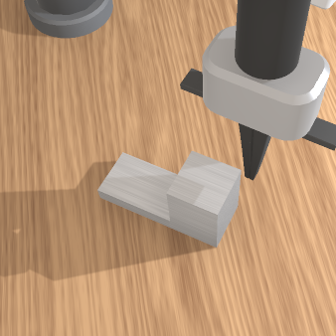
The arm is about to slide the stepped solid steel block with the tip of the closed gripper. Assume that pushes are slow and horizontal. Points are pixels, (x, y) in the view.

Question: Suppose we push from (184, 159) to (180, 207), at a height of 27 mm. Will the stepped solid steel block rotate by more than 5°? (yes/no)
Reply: no
